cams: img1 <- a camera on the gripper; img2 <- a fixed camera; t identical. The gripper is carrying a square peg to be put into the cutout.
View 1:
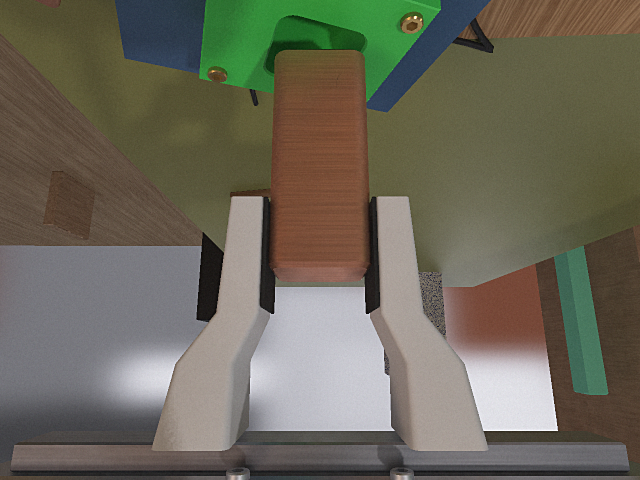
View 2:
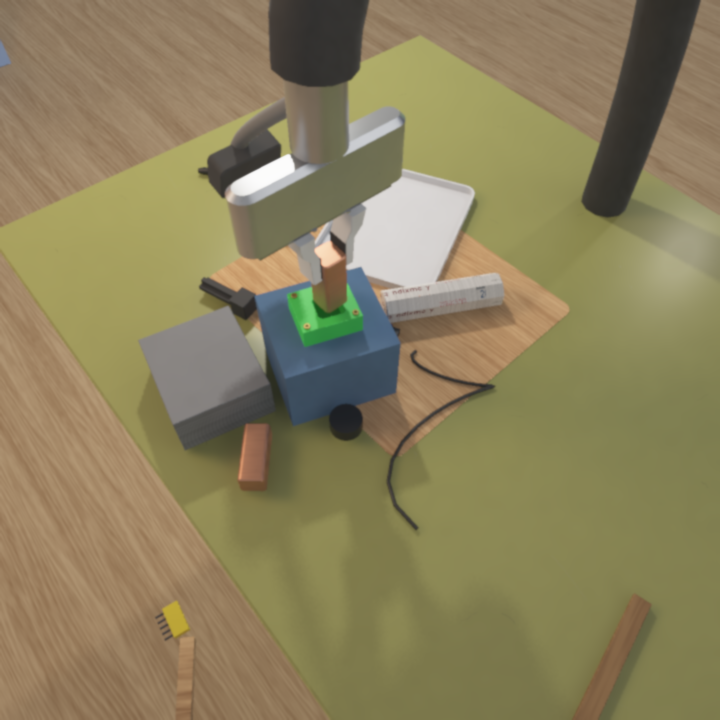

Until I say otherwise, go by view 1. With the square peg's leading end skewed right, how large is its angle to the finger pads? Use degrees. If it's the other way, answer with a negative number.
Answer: 0
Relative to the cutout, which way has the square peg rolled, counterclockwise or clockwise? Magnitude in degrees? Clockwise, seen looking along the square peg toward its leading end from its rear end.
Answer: counterclockwise, 19°
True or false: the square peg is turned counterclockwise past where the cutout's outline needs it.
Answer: True
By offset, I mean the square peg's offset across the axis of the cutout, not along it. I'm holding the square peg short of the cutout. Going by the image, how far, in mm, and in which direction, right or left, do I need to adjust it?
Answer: 2.0 mm, left
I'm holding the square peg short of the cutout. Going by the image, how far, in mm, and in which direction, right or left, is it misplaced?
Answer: 2.0 mm, right
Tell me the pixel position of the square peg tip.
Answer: (319, 76)
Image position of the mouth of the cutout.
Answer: (313, 56)
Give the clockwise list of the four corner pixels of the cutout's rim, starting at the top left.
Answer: (282, 13), (370, 37), (337, 89), (262, 73)
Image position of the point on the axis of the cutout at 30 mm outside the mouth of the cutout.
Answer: (312, 146)
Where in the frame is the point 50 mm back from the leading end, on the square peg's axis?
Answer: (319, 237)
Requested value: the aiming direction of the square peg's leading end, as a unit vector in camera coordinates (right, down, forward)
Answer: [0.00, -0.97, 0.25]
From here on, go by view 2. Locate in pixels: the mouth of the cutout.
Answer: (328, 305)
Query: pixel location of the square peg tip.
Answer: (330, 300)
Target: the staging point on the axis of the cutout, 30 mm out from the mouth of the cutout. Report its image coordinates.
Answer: (327, 284)
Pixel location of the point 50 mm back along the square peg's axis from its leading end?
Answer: (327, 262)
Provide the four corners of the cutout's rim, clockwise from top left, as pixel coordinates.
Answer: (311, 299), (336, 292), (346, 311), (319, 319)
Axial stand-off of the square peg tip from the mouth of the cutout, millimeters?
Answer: 6.7 mm
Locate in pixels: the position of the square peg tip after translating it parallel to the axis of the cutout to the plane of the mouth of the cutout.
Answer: (330, 304)
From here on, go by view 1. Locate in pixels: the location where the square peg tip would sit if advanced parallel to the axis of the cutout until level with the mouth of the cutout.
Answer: (319, 56)
